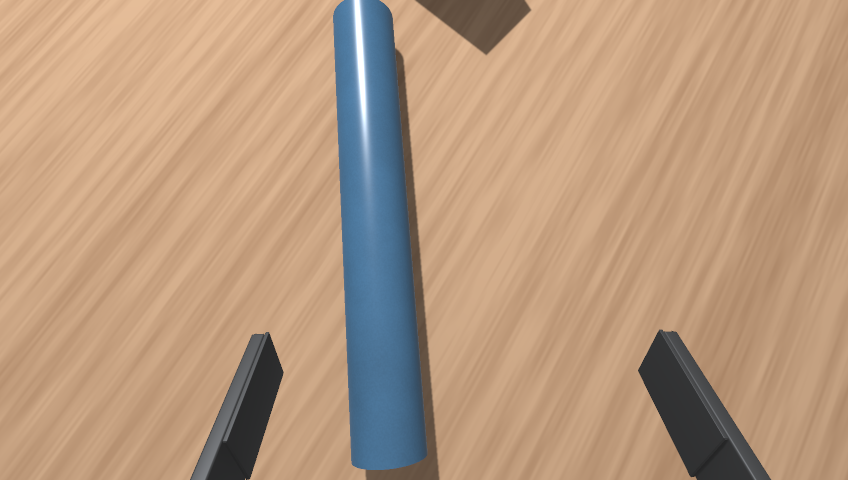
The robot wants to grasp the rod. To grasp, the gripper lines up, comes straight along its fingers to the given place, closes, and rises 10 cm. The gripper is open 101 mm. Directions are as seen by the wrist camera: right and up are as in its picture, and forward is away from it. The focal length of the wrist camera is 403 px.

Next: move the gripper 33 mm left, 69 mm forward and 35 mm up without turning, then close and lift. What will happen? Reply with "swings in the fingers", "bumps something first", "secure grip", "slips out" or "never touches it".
secure grip

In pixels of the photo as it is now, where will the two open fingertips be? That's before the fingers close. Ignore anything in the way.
(260, 231) and (487, 229)

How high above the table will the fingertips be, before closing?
24 mm
